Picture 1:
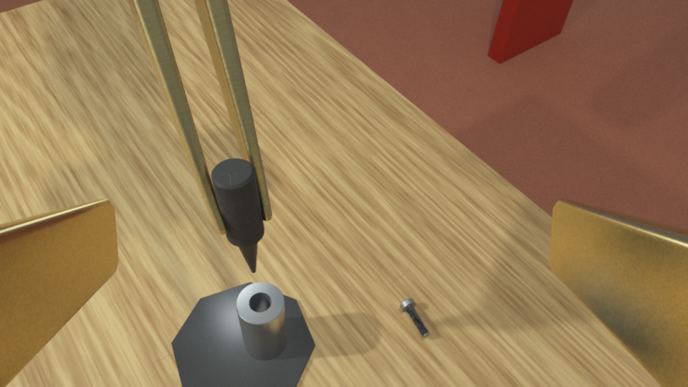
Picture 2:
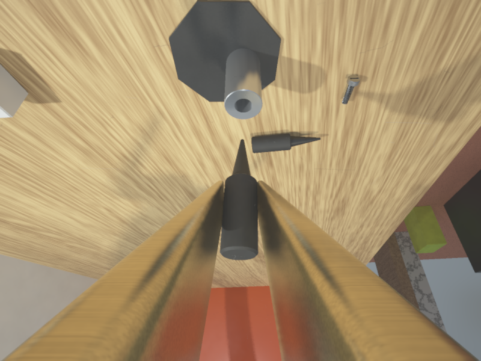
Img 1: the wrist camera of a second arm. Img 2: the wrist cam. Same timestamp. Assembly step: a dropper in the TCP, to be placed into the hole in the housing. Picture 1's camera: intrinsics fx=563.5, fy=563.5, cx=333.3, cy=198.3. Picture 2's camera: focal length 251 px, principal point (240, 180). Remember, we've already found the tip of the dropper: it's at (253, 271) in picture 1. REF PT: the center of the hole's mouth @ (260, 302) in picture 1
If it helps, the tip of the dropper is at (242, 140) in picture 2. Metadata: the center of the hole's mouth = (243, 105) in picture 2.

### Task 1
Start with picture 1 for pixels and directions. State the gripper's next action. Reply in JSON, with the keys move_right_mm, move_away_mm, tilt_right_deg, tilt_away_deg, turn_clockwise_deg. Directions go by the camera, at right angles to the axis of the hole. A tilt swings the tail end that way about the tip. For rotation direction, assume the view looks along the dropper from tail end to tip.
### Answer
{"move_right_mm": 0.8, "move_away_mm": -0.3, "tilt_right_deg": 2, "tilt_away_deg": -2, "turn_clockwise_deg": 0}
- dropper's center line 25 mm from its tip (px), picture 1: (246, 239)
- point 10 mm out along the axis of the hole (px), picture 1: (258, 292)
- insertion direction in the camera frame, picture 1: [-0.03, 0.64, 0.77]
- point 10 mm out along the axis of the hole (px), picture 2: (243, 116)
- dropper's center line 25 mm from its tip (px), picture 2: (241, 175)
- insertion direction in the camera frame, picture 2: [0.00, -0.85, 0.52]
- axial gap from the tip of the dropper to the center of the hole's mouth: 30 mm
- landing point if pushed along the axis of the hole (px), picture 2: (242, 105)
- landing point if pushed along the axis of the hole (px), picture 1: (258, 302)
